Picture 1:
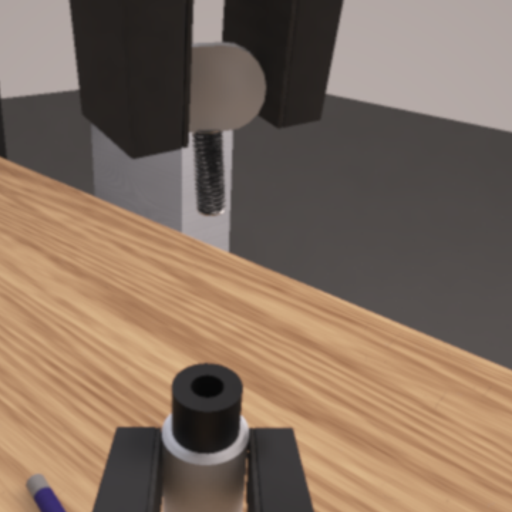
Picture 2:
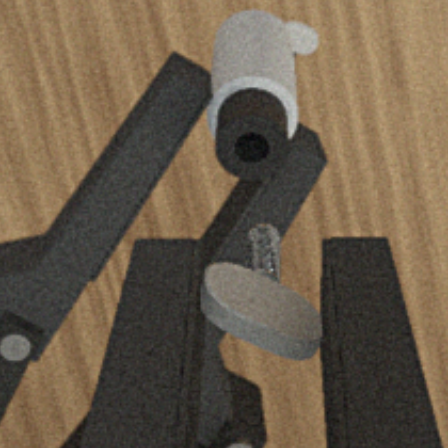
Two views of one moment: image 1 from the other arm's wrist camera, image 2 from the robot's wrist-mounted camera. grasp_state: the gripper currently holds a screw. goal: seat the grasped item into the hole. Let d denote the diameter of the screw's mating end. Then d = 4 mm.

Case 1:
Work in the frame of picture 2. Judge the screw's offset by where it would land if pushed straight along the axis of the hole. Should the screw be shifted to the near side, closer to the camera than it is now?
No
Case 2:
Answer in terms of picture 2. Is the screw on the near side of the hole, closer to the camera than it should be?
Yes
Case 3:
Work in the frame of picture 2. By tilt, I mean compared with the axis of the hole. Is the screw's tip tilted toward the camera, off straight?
No.
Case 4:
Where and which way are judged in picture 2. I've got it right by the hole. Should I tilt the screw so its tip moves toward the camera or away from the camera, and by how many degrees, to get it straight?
Tip toward the camera, 7°
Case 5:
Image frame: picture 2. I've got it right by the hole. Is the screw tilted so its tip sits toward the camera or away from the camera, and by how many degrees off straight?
Tip away from the camera, 7°
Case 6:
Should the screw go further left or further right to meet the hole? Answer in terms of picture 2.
left
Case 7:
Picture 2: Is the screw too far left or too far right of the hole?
right
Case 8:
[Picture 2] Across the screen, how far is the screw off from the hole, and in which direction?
1.7 mm to the right
